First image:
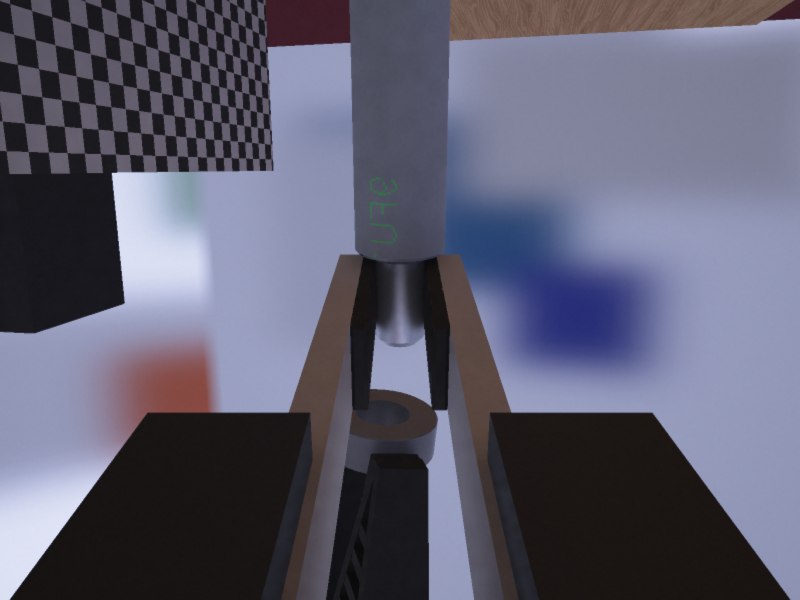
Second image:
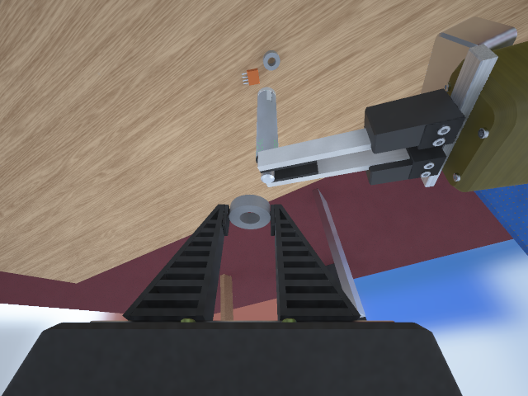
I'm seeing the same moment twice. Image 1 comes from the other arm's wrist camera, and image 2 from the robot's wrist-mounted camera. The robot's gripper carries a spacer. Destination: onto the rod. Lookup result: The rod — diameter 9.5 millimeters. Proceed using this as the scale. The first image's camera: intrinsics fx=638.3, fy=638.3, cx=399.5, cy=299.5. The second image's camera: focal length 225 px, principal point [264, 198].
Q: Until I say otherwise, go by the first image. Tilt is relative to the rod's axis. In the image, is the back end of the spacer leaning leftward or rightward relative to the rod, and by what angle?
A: Leftward, 5°

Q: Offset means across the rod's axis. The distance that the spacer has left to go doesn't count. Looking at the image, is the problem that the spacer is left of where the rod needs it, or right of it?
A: It's left of it.

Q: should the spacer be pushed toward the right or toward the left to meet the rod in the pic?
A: toward the right

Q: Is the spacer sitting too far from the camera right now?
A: Yes

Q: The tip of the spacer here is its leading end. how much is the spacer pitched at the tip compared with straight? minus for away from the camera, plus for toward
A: -2°

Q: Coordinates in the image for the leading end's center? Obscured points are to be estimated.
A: [383, 412]

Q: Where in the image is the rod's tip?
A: [399, 340]

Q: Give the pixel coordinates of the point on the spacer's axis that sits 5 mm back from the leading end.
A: [381, 432]

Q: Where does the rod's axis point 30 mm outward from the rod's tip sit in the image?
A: [399, 470]

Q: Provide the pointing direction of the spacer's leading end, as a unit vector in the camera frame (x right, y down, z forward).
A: [0.09, -0.95, -0.29]

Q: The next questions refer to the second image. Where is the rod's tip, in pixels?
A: [267, 180]

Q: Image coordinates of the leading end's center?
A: [250, 207]

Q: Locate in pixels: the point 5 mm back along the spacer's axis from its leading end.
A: [250, 213]

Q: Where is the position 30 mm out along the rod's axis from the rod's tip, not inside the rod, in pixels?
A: [268, 219]

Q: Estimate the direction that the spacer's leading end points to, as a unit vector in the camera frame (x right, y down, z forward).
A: [0.00, -0.77, 0.64]

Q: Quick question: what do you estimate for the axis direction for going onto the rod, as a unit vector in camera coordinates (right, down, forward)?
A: [0.00, -0.83, 0.56]

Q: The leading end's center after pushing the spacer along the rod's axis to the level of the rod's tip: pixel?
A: [251, 180]

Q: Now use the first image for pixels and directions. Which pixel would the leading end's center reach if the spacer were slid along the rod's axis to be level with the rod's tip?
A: [382, 322]
